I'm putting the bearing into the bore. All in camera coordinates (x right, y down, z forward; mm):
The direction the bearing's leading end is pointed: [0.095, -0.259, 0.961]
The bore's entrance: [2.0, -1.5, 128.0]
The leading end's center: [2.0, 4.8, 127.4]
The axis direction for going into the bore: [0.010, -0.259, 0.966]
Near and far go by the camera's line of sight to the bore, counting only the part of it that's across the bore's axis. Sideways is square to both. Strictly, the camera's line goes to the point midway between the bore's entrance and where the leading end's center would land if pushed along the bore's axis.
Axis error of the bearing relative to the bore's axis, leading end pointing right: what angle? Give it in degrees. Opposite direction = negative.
5

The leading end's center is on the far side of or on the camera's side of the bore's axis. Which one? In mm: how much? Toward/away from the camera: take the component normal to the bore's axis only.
6 mm to the far side

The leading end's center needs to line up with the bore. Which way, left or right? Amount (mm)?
0 mm

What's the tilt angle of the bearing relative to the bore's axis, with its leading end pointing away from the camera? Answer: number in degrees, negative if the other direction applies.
0
